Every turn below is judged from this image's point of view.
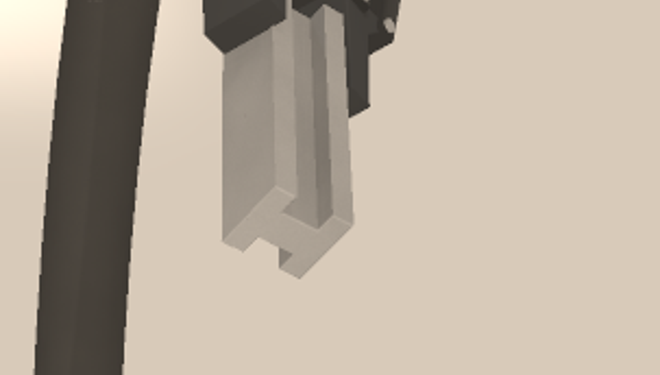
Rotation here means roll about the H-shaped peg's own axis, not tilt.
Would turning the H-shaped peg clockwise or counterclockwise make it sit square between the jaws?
Clockwise

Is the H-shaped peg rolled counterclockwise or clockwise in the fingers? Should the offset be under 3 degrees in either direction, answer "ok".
Counterclockwise
